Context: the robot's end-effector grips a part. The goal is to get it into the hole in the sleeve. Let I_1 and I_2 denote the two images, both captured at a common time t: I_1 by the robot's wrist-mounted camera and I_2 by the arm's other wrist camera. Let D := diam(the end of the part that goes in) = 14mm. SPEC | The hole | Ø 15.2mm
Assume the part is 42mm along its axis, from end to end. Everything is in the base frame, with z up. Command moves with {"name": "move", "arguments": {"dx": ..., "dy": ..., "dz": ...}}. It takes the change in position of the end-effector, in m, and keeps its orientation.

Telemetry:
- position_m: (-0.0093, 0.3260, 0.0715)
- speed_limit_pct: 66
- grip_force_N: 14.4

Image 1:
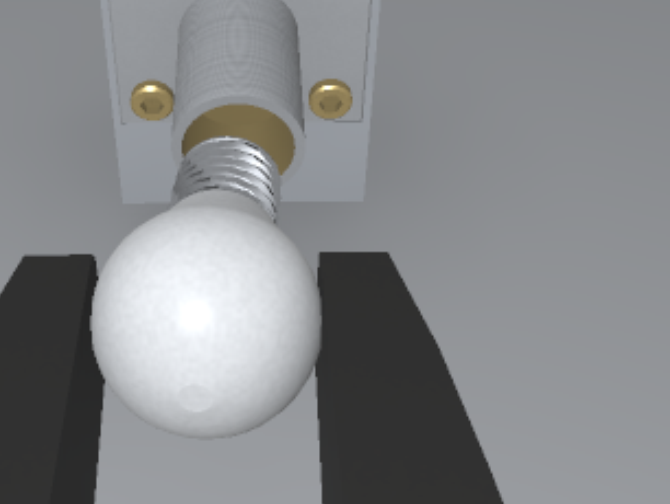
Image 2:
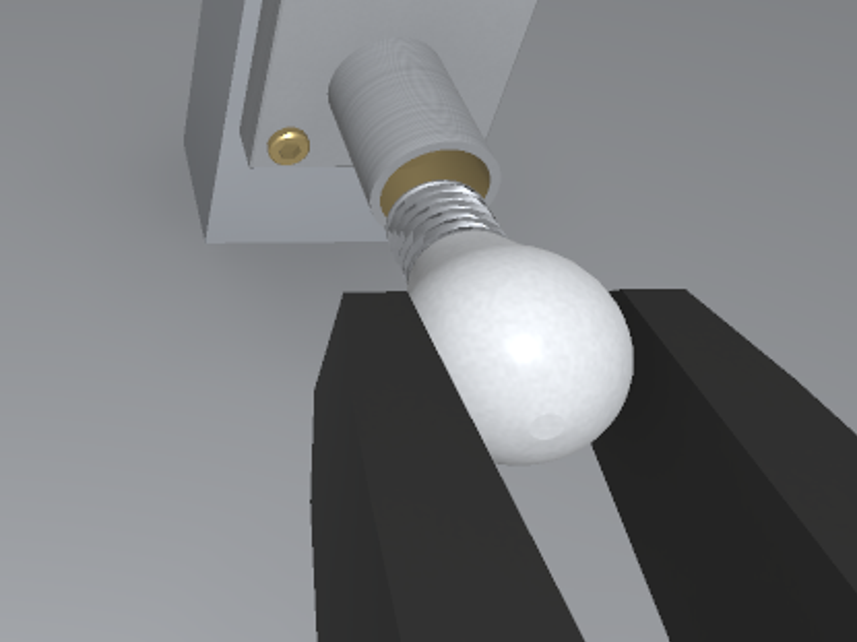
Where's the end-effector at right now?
(-0.0093, 0.3260, 0.0715)
